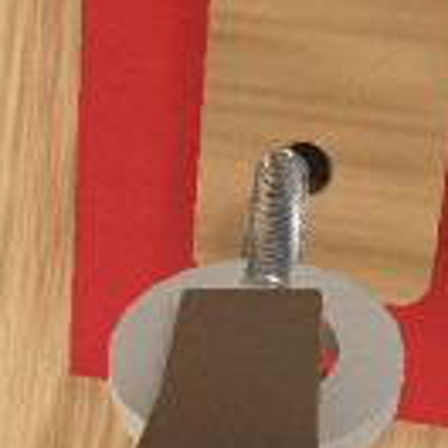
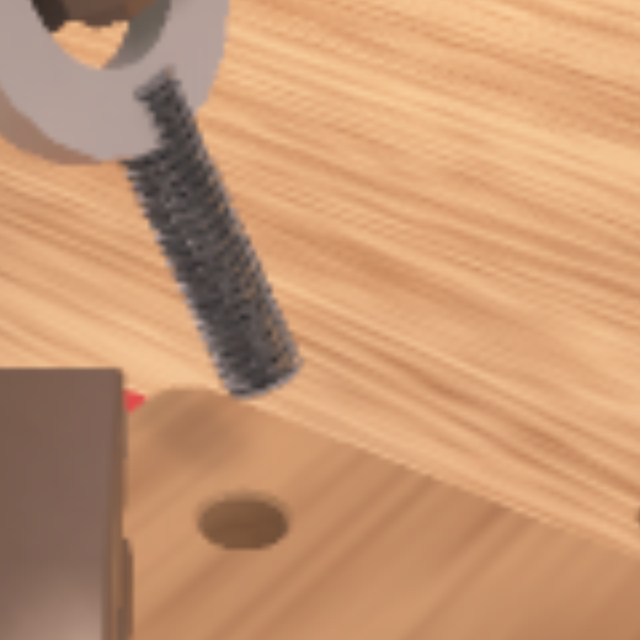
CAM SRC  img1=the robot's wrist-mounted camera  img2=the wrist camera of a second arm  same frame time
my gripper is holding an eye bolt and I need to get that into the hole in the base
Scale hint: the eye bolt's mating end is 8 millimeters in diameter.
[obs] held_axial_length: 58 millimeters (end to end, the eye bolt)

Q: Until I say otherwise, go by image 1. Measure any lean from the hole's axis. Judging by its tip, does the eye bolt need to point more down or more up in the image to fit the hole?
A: down
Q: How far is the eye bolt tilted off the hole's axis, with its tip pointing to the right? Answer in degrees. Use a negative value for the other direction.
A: -5
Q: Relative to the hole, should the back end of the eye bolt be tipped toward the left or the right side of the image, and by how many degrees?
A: Toward the left side, 5 degrees
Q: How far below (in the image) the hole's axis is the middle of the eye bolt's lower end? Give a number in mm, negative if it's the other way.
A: -2
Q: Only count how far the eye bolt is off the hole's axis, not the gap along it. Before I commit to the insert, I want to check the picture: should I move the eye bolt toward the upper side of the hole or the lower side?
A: Move it toward the lower side in the picture.
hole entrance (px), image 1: x=303, y=169
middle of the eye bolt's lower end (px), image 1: x=282, y=172
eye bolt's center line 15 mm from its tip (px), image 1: x=274, y=230
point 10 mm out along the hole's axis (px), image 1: x=293, y=177
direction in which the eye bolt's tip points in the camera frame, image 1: [0.00, -0.64, 0.77]
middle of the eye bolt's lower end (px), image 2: x=265, y=378
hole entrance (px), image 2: x=243, y=519
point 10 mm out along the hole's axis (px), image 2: x=245, y=433
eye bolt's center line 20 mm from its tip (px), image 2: x=178, y=187
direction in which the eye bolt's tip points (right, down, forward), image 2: [0.39, 0.82, 0.41]
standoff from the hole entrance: 16 mm
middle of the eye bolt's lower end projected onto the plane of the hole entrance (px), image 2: x=260, y=520
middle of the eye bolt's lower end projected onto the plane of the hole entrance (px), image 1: x=300, y=160
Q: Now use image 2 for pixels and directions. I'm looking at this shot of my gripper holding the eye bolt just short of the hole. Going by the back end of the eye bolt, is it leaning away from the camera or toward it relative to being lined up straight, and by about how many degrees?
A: Away from the camera, 7°
